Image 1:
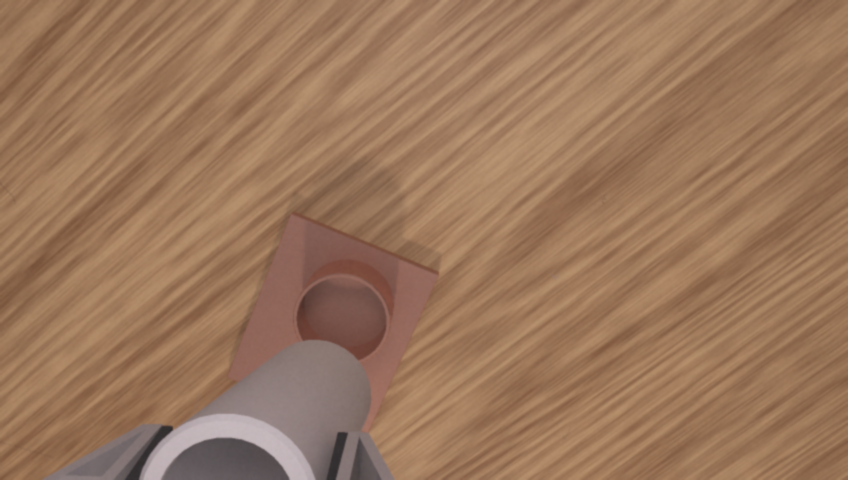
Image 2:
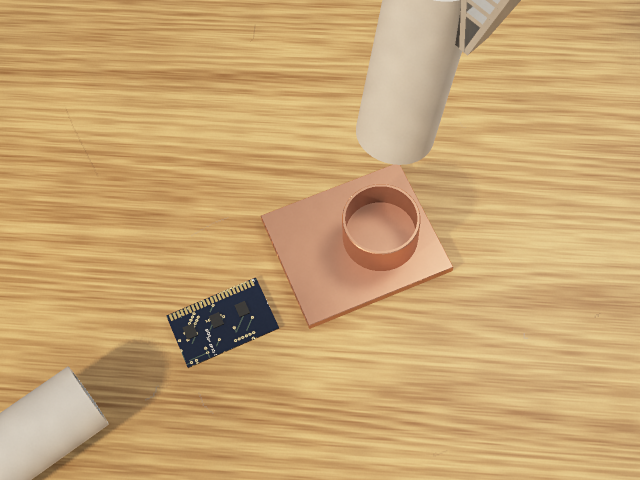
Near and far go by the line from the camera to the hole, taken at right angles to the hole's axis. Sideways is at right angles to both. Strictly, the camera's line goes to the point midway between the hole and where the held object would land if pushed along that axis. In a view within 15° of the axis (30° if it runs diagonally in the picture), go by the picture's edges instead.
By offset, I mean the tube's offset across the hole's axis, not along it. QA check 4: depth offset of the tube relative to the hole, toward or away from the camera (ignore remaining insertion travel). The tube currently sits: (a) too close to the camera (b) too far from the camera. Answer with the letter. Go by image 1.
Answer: a
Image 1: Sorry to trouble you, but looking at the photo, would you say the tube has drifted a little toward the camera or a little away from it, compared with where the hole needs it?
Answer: toward
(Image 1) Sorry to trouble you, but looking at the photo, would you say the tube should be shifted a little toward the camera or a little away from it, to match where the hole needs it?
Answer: away
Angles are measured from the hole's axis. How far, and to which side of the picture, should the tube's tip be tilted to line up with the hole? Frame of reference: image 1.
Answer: 5° to the left
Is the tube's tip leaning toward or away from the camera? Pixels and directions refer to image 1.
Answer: It's leaning away from the camera.
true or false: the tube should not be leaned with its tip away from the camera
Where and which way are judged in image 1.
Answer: true
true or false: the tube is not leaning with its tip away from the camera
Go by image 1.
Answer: false
